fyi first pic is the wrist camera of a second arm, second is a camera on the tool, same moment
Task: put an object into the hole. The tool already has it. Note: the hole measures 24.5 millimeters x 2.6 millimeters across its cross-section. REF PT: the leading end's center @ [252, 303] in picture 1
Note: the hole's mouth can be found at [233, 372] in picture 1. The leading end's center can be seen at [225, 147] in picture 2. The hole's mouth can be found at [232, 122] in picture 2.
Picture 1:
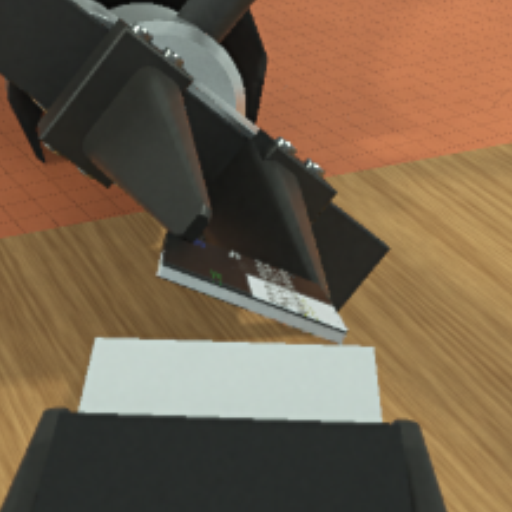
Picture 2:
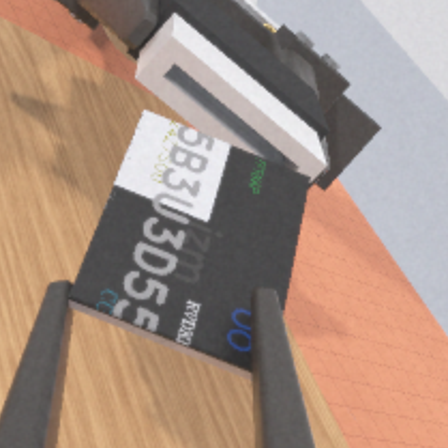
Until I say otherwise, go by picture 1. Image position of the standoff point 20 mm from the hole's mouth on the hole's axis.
[239, 270]
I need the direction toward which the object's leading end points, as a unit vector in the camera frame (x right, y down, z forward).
[0.03, 0.10, -0.99]
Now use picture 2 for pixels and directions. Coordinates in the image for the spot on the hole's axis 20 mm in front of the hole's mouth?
[237, 176]
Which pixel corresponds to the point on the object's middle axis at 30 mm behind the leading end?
[171, 327]
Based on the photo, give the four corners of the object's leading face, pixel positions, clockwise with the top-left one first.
[144, 108], [311, 176], [305, 185], [140, 119]
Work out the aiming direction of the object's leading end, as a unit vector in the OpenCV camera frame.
[0.24, -0.61, 0.76]
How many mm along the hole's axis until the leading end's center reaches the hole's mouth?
13 mm
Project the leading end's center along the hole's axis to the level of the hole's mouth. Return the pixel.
[222, 114]
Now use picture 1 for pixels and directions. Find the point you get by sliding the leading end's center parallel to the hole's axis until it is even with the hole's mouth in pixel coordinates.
[250, 372]
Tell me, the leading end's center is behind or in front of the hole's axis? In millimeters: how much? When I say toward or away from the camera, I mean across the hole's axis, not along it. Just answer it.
0 mm
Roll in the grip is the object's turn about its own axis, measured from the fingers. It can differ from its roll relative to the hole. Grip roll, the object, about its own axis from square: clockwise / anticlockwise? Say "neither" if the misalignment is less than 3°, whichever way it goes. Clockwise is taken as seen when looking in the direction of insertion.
Clockwise
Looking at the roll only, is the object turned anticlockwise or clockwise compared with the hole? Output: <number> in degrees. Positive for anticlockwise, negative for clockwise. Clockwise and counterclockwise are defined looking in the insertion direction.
21
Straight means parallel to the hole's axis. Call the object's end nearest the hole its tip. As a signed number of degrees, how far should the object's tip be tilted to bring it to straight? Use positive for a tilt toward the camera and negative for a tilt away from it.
-25°
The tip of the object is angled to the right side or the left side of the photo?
It is angled to the right side.
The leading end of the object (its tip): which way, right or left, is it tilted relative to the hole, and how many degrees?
Right, 3°
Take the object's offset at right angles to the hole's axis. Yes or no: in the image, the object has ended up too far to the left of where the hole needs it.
No
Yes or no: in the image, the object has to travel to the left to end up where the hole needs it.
Yes
